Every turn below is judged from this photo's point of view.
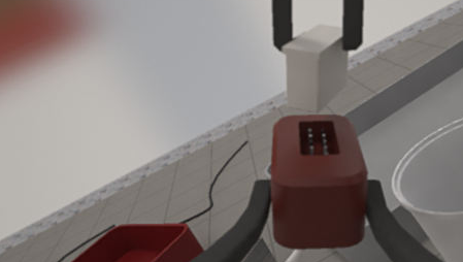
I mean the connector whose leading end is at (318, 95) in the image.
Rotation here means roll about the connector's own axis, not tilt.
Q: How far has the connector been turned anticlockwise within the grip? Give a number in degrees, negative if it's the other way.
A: -27.5

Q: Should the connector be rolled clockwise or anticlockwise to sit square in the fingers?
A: Anticlockwise
